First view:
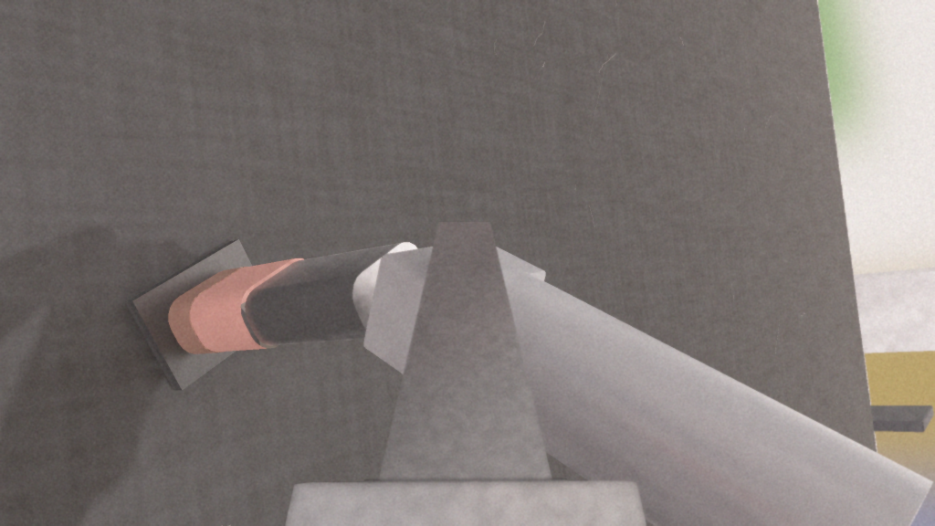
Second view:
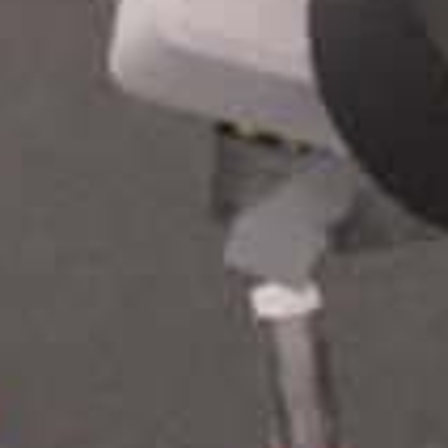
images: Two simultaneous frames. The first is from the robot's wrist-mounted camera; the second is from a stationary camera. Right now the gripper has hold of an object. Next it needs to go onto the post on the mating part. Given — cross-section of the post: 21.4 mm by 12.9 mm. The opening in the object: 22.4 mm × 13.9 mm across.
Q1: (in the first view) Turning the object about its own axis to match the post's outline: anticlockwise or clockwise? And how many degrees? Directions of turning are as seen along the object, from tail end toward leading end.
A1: Anticlockwise, 18.9°
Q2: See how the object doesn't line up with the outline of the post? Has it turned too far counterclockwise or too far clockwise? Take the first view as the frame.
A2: clockwise
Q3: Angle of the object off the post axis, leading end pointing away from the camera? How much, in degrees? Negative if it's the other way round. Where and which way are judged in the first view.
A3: 2.0
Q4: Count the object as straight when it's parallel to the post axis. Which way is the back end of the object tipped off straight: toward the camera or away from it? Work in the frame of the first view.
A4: The back end is tipped toward the camera.
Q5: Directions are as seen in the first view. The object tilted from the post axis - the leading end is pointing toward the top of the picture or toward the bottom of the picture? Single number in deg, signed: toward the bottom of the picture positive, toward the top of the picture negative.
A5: -29.3
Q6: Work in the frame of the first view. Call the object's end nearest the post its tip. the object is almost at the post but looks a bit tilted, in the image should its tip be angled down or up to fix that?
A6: its tip should be angled down.
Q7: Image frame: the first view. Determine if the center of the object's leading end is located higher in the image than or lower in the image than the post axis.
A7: Lower
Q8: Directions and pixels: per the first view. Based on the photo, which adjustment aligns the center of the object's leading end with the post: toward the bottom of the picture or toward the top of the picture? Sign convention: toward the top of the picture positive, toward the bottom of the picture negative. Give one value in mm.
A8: 1.0
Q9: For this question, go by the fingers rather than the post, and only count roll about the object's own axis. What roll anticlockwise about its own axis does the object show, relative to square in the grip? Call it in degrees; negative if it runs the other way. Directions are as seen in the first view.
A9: -18.9
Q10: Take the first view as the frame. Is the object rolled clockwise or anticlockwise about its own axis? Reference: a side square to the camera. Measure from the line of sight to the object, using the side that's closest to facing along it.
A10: Anticlockwise
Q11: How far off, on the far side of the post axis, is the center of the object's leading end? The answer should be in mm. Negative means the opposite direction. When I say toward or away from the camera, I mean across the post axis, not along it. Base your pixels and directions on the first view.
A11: -3.6
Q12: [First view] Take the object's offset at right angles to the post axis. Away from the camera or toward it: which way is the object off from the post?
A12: toward
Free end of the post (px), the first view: (394, 288)
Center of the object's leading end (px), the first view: (425, 290)
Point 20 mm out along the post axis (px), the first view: (478, 278)
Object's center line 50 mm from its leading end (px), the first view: (676, 439)
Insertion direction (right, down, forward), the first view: [-0.79, 0.11, 0.61]
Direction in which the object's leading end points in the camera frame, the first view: [-0.73, -0.39, 0.57]
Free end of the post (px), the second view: (285, 298)
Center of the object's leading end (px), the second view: (276, 253)
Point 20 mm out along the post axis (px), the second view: (269, 203)
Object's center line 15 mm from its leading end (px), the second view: (300, 189)
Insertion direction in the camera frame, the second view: [0.12, 0.88, 0.46]
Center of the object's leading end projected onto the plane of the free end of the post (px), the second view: (285, 304)
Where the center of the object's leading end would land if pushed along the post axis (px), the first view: (381, 295)
